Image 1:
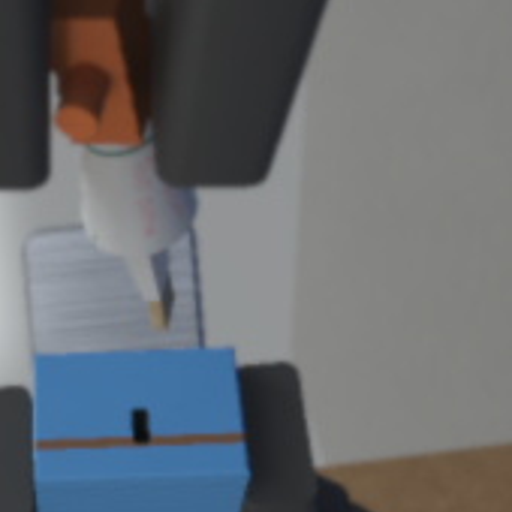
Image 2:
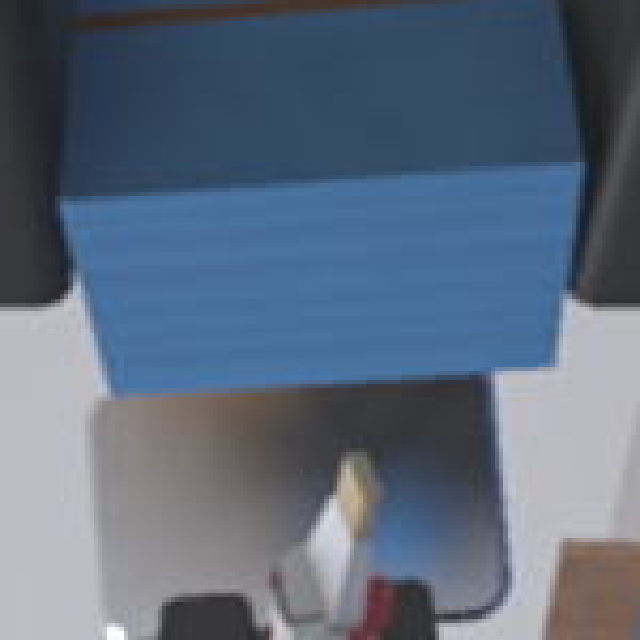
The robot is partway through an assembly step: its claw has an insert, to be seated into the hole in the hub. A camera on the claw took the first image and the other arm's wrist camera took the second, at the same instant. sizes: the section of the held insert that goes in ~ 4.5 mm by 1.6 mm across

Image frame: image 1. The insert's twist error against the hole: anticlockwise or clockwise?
The twist error is clockwise.
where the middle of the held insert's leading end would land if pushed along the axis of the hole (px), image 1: x=153, y=419

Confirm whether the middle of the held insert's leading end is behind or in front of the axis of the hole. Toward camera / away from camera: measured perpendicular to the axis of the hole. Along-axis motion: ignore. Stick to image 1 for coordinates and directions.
behind
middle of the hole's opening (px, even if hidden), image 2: x=328, y=245
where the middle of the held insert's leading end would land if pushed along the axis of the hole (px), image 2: x=356, y=254
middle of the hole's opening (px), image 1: x=140, y=425
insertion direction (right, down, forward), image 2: [-0.10, -0.50, -0.86]
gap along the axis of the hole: 23 mm
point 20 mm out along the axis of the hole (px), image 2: x=339, y=439

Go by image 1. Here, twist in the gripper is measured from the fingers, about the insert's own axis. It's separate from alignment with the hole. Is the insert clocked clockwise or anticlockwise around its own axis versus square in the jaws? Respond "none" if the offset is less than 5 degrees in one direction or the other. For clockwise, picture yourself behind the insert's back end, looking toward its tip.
clockwise

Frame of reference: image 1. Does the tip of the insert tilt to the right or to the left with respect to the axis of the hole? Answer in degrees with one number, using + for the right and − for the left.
+11

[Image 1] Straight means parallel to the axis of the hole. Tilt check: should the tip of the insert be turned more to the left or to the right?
left
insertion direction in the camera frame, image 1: [0.04, 0.48, 0.88]
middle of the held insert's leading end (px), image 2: x=363, y=473
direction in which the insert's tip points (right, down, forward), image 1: [0.23, 0.49, 0.84]
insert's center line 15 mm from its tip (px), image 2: x=334, y=582
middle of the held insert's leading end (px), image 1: x=164, y=312
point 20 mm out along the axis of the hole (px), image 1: x=147, y=337

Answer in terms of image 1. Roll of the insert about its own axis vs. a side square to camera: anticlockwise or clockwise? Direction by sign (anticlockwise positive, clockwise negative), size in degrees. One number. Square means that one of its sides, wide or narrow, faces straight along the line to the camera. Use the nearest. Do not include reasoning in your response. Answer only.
-22
